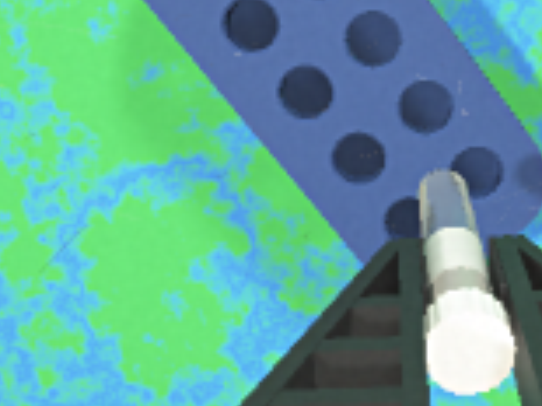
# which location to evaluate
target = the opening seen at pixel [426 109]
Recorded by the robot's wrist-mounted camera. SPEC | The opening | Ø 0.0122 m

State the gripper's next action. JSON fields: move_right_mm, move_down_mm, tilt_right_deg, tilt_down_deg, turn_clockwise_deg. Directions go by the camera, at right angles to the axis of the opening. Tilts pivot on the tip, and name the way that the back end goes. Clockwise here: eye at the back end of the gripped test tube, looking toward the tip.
{"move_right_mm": -2.0, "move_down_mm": -8.0, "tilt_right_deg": -1, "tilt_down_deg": -4, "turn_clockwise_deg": 0}
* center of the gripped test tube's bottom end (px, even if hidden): (442, 191)
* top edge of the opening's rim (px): (426, 83)
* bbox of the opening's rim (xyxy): [399, 83, 452, 134]
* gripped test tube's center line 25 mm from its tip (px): (451, 243)
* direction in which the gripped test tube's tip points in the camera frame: [0.00, -0.33, 0.94]
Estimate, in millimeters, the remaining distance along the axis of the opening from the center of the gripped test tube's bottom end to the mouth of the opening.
Hard to tell from nearly end-on: roughly 36 to 58 mm. A side view would help.
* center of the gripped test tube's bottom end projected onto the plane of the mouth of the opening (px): (434, 143)
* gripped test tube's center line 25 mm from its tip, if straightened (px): (449, 231)
